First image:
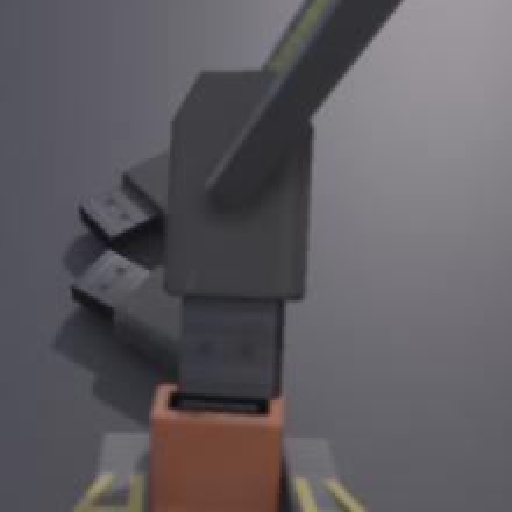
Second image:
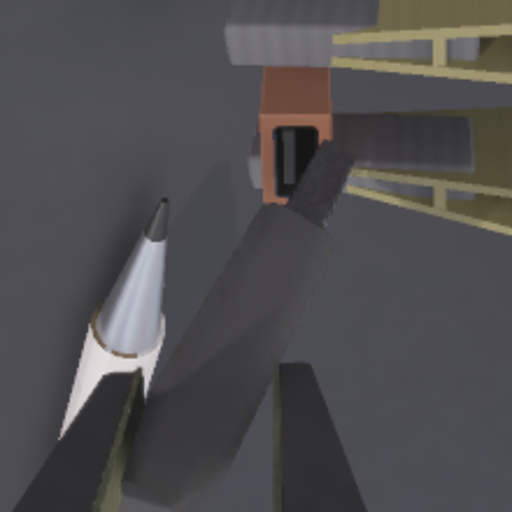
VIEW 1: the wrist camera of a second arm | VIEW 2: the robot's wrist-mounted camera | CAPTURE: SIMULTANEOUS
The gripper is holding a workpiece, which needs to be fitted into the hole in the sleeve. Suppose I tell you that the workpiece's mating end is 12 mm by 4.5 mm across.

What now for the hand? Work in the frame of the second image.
Swing the workpiece's rear end 24° to the right, pivoting on its tip. Roll it 14° anticlockwise, as seen from its rear end. Shift the workpiece 4 mm to the left and 1 mm away from the viewer. Then guide it straight in.
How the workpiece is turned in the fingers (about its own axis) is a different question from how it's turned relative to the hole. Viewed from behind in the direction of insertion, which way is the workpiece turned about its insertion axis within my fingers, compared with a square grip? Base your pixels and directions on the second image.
Clockwise
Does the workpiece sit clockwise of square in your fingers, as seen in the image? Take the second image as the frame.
Yes
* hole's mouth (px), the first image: (218, 403)
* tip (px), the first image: (228, 396)
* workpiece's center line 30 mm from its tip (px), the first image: (241, 149)
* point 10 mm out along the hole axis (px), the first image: (221, 330)
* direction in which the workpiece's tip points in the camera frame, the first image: [-0.05, 1.00, 0.01]
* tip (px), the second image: (328, 175)
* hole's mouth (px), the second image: (295, 163)
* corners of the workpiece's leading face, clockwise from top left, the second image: (324, 136), (358, 154), (333, 211), (302, 194)
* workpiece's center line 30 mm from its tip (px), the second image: (202, 412)
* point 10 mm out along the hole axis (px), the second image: (294, 230)
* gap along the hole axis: 3 mm
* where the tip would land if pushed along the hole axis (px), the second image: (328, 155)
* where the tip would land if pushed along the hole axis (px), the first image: (228, 419)
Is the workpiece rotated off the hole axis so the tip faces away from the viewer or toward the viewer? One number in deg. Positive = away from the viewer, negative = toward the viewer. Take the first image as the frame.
-24
